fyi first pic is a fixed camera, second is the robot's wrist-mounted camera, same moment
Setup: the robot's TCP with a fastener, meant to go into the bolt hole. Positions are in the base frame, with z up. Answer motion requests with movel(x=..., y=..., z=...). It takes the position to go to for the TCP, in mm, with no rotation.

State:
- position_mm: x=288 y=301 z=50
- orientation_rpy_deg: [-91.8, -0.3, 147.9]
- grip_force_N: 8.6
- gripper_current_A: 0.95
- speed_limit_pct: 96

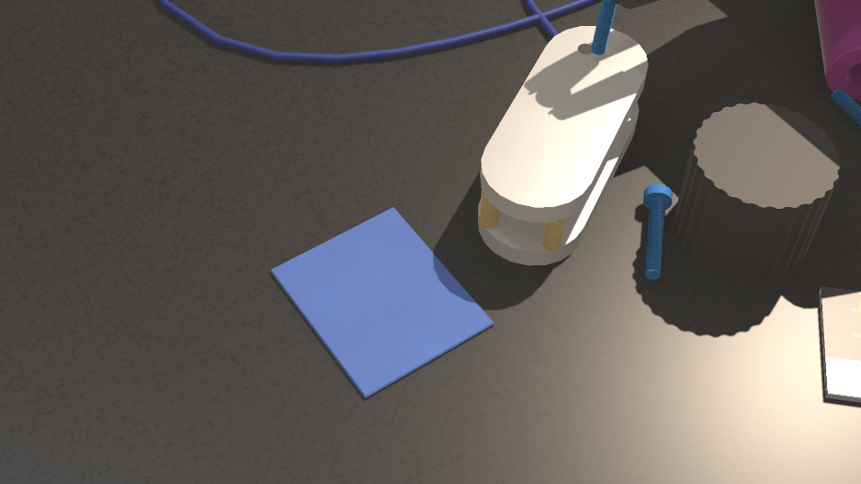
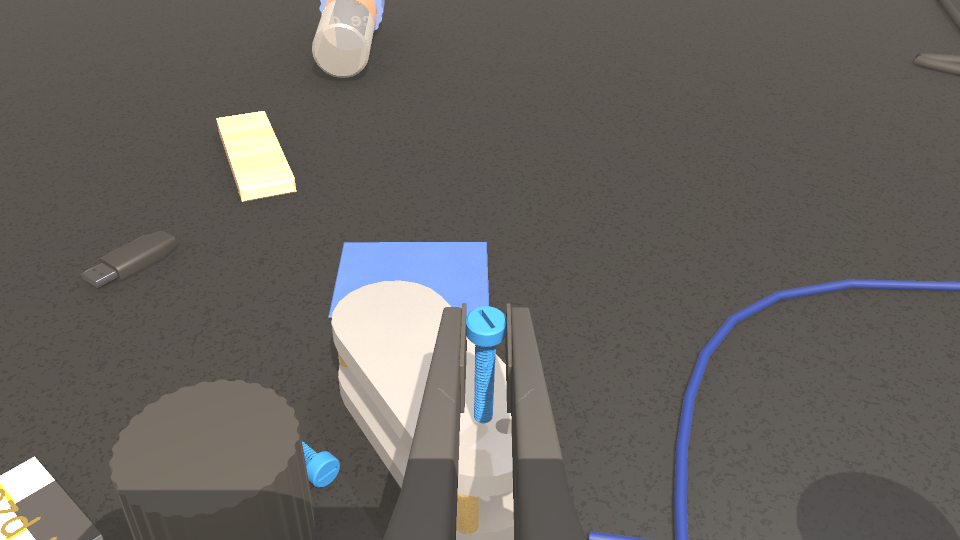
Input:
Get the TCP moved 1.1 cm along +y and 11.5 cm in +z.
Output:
movel(x=288, y=312, z=165)
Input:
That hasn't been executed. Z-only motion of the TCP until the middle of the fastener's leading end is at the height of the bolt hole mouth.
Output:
movel(x=288, y=301, z=47)
